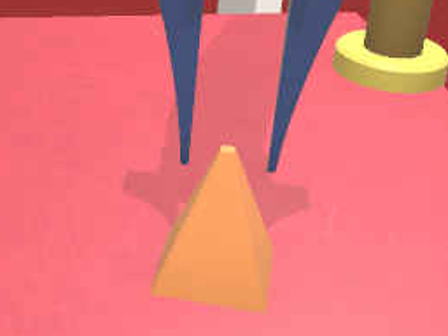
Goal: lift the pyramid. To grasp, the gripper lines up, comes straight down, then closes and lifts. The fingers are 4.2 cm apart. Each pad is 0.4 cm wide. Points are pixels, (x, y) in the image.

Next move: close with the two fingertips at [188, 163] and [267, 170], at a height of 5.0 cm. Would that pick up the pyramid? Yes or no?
No
